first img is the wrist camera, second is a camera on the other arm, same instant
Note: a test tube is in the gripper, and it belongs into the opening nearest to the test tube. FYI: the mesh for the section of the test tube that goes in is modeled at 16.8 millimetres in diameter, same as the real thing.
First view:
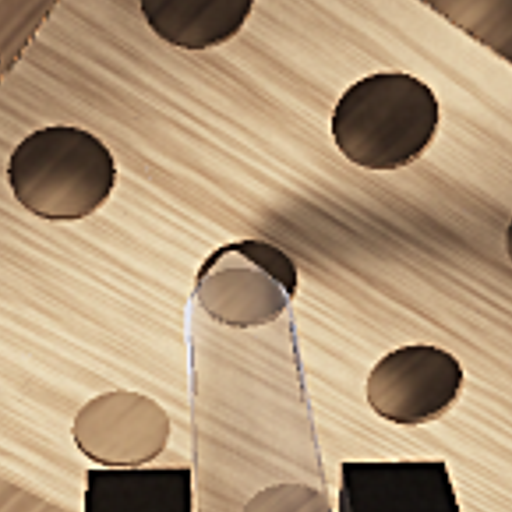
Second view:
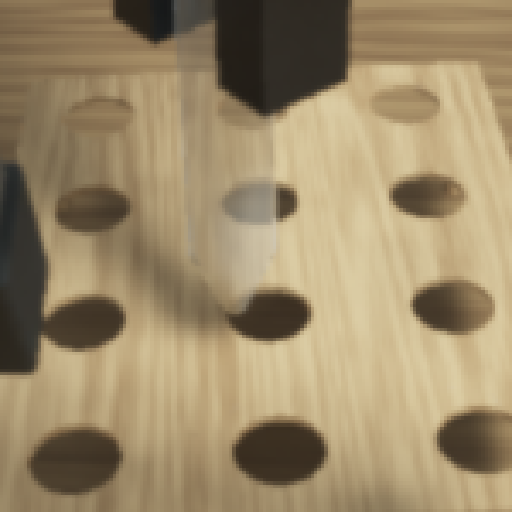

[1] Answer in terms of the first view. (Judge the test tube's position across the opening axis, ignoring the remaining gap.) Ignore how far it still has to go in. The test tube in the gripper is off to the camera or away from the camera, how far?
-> To the camera, 11.8 mm.
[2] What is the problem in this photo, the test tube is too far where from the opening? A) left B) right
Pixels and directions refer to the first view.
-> A
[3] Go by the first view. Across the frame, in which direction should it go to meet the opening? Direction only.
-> right
